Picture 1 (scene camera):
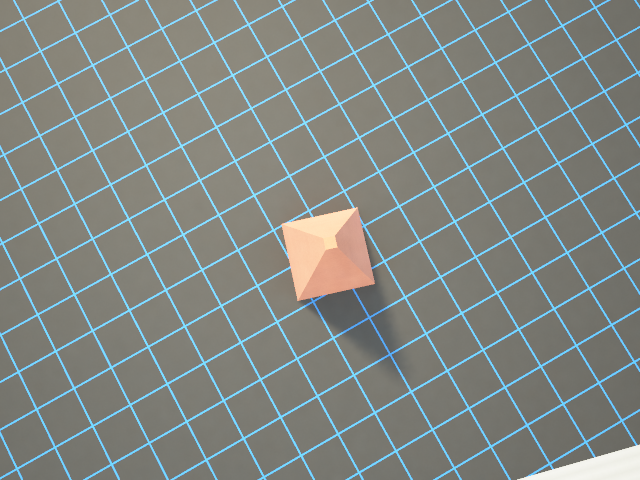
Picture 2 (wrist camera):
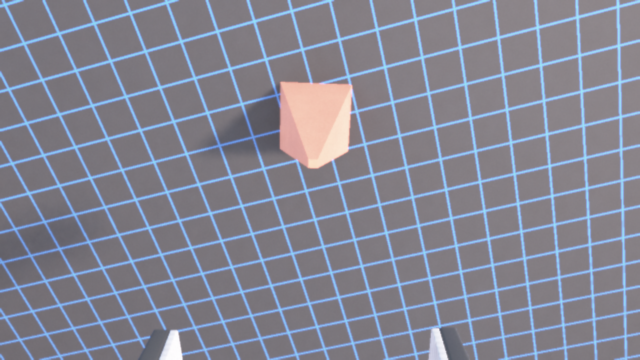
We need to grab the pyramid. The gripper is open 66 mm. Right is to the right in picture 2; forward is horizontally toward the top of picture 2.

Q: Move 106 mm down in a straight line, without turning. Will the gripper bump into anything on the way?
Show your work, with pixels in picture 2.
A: Path of the gripper's tip: [305, 356] to [312, 185]
Height above the table: 171 mm to 65 mm
Nothing is in the way.
Answer: No
